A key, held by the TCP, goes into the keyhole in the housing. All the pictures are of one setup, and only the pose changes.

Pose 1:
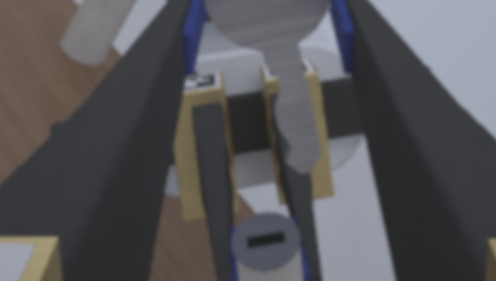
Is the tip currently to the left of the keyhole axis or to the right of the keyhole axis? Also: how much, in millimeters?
right, 8.7 mm

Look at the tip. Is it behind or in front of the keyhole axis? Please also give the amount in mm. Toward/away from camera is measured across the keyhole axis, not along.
behind, 1.7 mm
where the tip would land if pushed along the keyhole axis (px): (311, 226)
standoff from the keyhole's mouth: 12.3 mm

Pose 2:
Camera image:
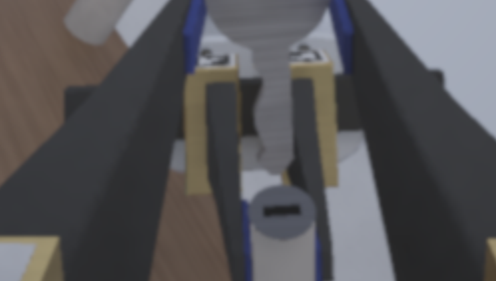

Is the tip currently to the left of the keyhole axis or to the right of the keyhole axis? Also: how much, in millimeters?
left, 1.2 mm

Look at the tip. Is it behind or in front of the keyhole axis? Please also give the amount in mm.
in front, 0.2 mm
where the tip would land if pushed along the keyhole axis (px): (275, 211)
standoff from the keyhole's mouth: 8.5 mm

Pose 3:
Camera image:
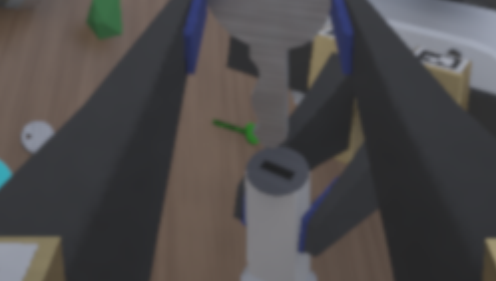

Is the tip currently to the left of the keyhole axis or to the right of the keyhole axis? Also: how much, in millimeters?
left, 1.3 mm

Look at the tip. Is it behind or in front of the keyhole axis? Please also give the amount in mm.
in front, 0.6 mm
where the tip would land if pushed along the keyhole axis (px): (270, 172)
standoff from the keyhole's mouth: 6.7 mm

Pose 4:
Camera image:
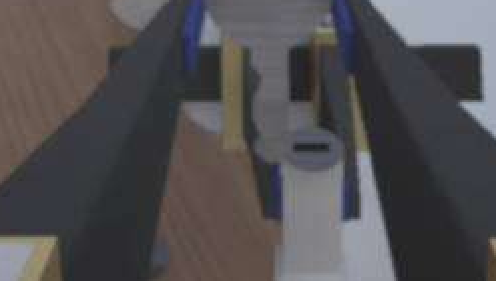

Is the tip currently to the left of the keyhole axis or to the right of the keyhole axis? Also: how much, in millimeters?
left, 7.4 mm

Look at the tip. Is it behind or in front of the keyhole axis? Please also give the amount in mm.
in front, 3.6 mm
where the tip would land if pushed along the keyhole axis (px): (272, 160)
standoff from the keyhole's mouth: 0.2 mm

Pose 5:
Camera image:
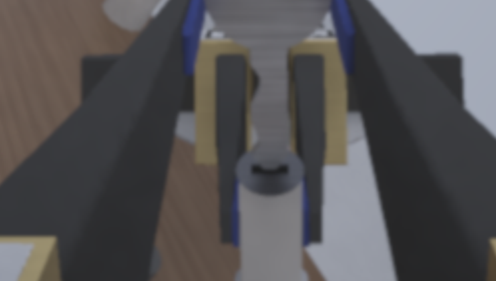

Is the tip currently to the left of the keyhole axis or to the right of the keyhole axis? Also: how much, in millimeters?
0.0 mm

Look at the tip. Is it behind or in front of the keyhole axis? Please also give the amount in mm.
0.0 mm
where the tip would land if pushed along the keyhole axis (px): (270, 169)
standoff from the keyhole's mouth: 0.8 mm
